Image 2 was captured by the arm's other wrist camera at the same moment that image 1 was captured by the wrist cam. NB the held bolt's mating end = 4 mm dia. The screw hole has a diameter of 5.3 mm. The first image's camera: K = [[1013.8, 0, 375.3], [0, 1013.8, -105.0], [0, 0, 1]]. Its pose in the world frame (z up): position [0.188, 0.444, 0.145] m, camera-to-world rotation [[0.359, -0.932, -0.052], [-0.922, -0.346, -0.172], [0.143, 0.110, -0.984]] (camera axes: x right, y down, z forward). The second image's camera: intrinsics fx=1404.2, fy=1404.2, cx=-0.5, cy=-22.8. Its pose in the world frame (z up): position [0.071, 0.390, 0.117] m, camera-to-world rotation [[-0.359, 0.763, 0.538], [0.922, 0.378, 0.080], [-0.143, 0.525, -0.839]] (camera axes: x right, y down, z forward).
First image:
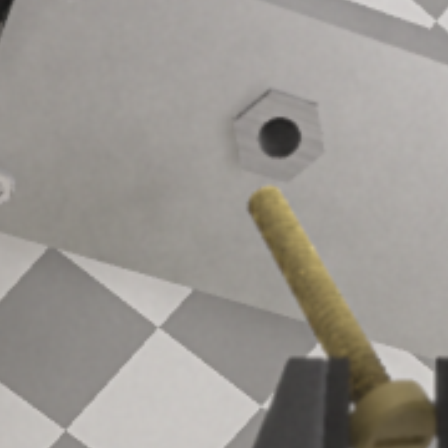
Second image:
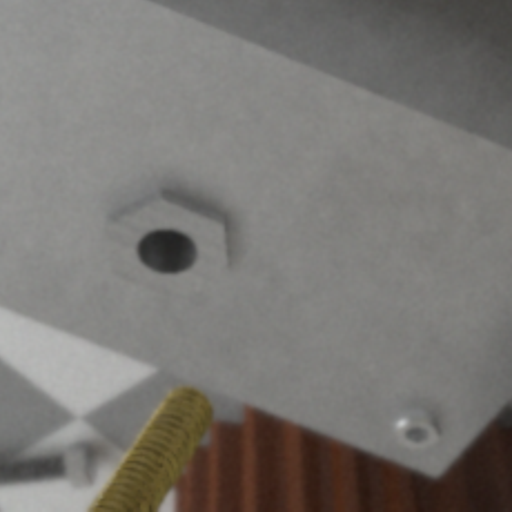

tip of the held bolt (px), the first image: [264, 200]
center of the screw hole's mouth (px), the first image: [279, 137]
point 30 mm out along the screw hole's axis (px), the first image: [295, 248]
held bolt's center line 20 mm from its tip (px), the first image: [341, 338]
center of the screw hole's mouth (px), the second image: [167, 251]
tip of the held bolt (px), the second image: [190, 408]
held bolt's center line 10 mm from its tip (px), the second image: [145, 476]
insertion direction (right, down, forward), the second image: [0.14, -0.52, 0.84]
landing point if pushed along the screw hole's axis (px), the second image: [196, 250]
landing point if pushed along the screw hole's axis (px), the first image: [259, 142]
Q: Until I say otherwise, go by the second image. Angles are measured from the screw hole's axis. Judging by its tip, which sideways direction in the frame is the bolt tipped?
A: Right
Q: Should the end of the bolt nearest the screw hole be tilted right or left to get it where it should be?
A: left
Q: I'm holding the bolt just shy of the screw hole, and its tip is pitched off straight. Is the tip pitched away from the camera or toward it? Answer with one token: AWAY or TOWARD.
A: AWAY
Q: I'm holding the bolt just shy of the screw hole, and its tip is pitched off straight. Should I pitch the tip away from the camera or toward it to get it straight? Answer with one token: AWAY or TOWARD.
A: TOWARD
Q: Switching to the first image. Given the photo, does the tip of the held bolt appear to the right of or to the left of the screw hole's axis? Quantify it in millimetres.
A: left, 2.5 mm
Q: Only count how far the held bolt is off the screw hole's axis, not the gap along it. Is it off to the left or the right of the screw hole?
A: left
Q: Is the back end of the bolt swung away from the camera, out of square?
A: Yes
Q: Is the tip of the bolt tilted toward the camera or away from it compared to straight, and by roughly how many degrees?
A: Toward the camera, 18.8°
